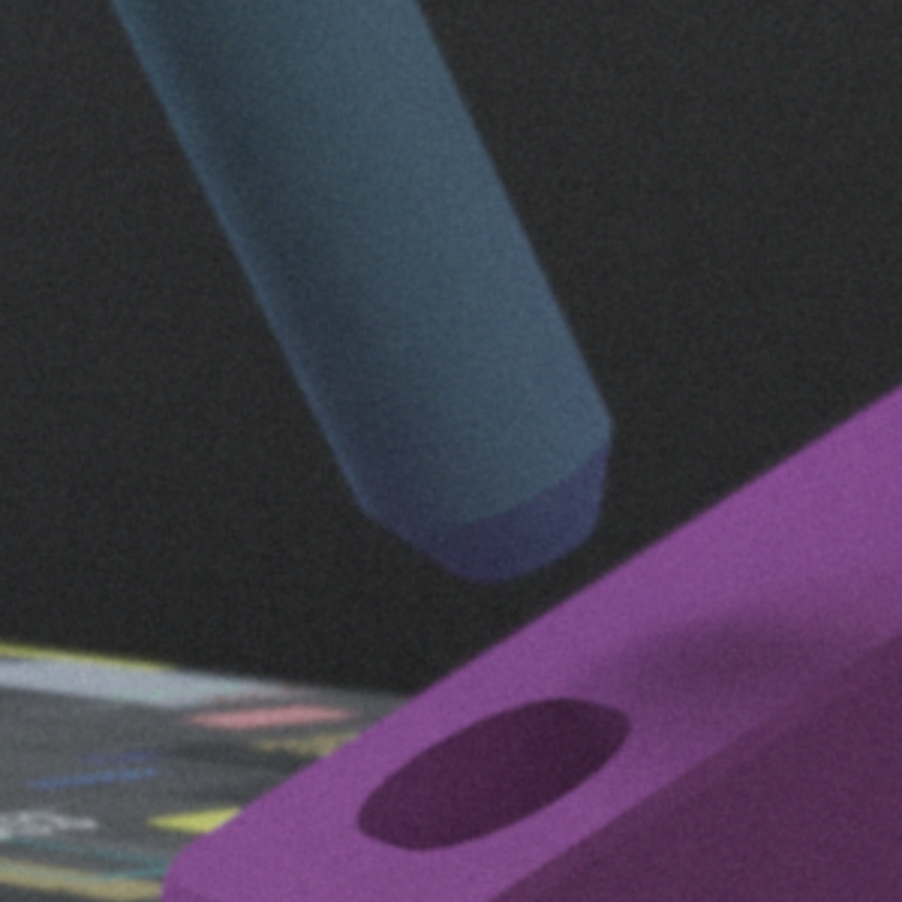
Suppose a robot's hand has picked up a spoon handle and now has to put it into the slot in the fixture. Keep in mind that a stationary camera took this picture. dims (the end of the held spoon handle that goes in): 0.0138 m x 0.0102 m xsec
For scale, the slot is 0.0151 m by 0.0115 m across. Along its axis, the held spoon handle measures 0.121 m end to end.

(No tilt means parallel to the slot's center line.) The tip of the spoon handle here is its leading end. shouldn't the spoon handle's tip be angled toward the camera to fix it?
yes
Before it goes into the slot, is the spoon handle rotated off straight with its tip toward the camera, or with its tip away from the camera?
It's rotated with its tip away from the camera.
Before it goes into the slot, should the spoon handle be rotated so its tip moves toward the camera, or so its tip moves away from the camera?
It should be rotated so its tip moves toward the camera.
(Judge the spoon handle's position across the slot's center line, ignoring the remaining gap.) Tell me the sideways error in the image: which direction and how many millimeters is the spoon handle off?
Right, 6 mm
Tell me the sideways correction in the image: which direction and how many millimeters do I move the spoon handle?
Left, 6 mm
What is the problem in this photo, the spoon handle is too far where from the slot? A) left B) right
B
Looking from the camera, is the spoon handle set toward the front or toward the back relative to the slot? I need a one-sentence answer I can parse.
It is set toward the back.
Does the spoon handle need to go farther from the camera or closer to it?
Closer to the camera, by 10 mm.
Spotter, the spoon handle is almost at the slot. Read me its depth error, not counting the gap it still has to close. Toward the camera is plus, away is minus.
-10 mm
